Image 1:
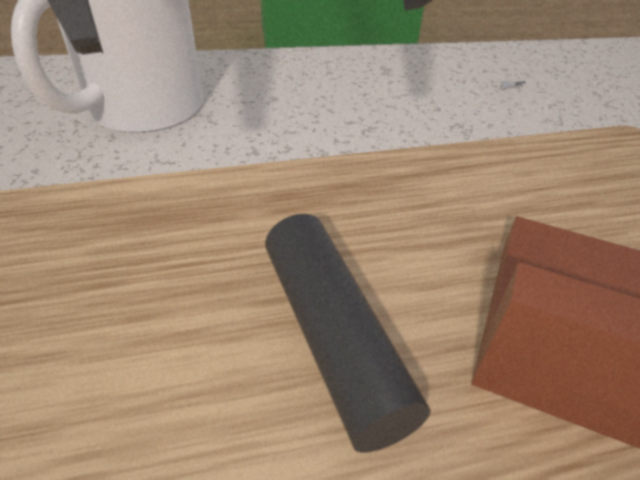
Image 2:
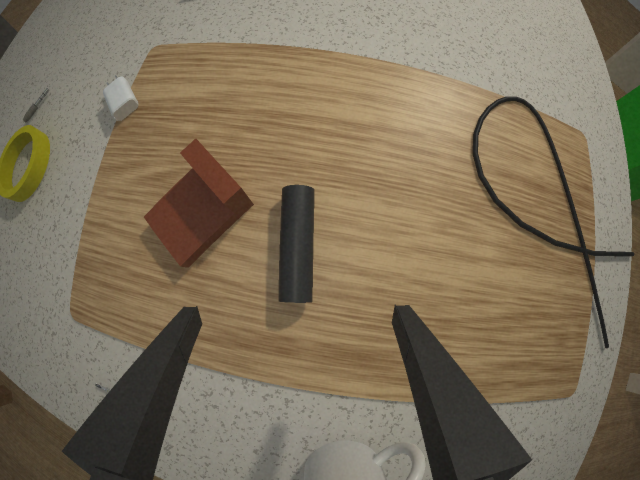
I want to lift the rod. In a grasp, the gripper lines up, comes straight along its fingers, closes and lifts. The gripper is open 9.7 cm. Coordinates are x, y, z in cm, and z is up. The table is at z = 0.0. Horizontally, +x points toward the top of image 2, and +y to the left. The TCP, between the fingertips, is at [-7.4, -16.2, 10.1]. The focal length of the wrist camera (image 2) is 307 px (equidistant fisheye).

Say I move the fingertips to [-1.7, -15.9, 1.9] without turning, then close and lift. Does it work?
Yes.
